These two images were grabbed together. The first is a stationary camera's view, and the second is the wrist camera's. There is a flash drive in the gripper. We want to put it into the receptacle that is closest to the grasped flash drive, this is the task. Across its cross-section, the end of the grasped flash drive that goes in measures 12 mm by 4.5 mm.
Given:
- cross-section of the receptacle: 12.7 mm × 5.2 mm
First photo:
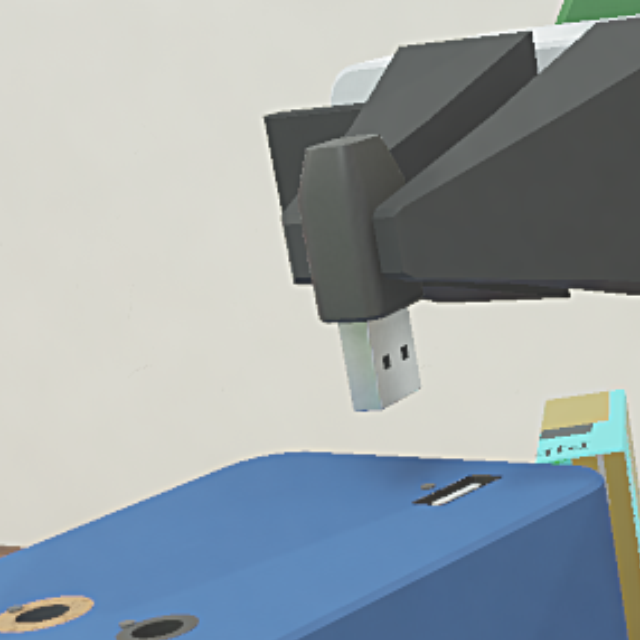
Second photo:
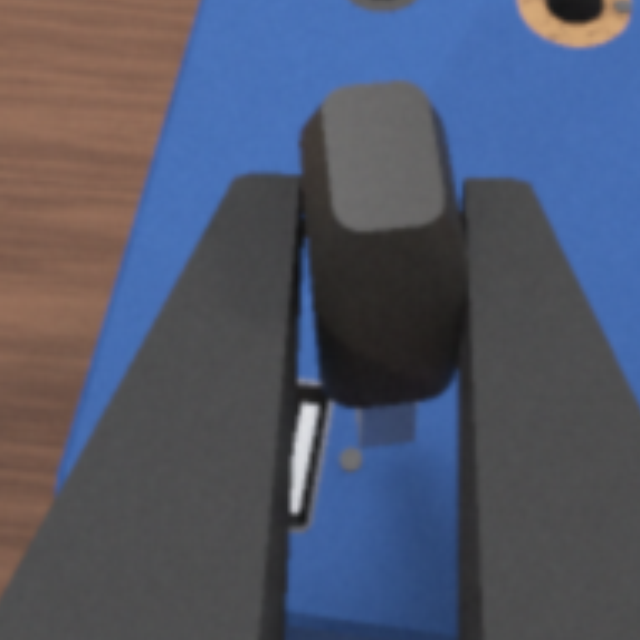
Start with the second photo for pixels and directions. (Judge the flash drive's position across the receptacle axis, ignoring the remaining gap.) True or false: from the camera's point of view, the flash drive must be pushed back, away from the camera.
False
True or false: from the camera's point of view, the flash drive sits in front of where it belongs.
False
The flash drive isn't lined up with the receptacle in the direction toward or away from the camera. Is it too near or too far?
Too far
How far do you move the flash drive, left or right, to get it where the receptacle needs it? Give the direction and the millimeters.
7.6 mm left
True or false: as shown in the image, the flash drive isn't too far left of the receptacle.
True
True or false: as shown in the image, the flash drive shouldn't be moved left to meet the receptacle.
False
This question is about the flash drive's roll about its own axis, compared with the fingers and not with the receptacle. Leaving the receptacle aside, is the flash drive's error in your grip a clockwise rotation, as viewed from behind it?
No
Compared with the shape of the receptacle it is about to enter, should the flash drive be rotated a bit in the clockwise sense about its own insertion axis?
Yes
